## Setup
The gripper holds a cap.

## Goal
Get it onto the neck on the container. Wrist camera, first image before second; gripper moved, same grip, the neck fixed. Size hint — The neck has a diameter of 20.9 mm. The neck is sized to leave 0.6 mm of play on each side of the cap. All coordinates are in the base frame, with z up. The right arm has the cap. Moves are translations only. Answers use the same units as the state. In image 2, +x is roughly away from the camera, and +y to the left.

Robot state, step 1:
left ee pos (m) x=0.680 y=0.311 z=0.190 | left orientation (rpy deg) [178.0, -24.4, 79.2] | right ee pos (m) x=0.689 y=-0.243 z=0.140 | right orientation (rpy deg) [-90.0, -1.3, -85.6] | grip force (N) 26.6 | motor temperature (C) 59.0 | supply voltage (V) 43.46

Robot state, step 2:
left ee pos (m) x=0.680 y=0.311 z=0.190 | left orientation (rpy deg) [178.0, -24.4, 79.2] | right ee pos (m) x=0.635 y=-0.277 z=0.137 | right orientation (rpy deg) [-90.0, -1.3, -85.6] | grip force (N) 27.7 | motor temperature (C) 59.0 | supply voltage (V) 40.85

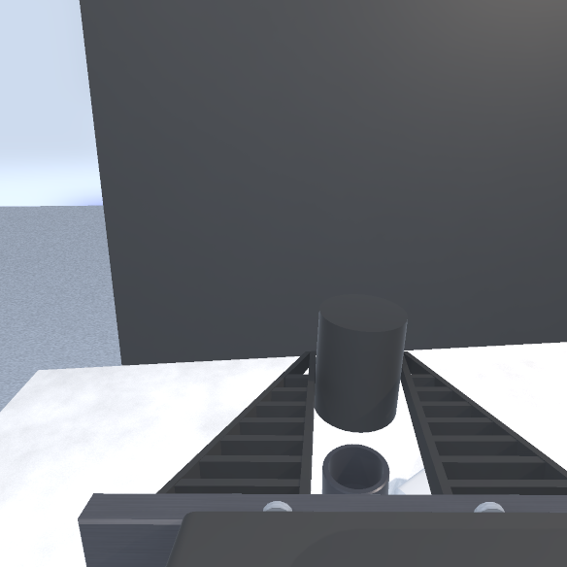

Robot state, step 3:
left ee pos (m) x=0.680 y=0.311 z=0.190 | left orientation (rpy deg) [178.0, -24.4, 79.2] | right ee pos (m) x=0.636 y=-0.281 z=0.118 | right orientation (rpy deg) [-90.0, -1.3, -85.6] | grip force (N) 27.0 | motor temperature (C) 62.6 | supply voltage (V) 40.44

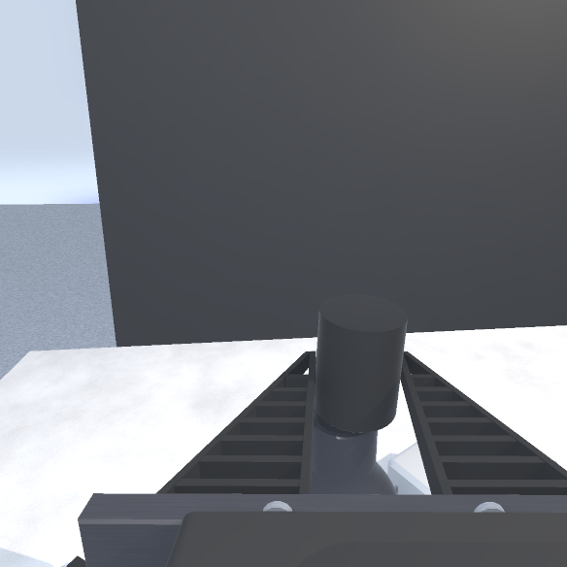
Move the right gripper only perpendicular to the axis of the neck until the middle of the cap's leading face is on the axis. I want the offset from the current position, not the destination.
x=-0.001 y=0.003 z=0.000
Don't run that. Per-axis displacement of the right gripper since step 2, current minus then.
x=0.001 y=-0.004 z=-0.019
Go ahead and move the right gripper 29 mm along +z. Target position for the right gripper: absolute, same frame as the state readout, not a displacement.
x=0.636 y=-0.281 z=0.147
